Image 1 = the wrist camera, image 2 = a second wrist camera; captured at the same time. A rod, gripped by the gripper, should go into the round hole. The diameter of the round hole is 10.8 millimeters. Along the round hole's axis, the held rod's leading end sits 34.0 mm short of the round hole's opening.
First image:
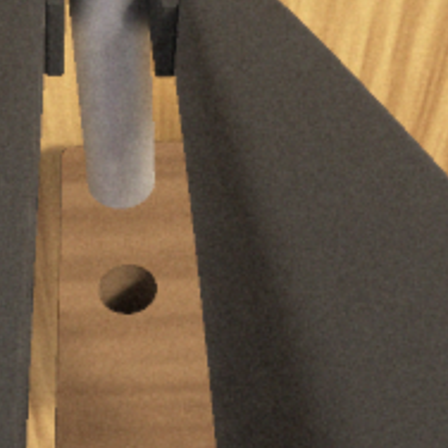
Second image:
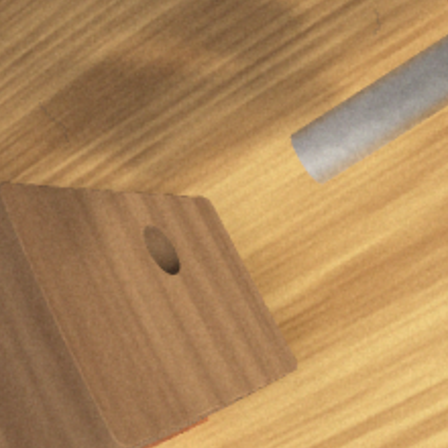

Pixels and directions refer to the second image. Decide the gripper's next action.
It's lined up and straight, so push it straight in.
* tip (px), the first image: (120, 181)
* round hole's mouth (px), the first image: (127, 288)
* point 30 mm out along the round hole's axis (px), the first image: (121, 195)
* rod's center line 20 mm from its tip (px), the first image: (115, 98)
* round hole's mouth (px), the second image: (161, 249)
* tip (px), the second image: (307, 158)
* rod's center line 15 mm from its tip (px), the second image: (377, 114)
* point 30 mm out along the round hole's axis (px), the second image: (289, 170)
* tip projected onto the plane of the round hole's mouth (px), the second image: (161, 249)
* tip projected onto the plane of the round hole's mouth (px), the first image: (127, 289)
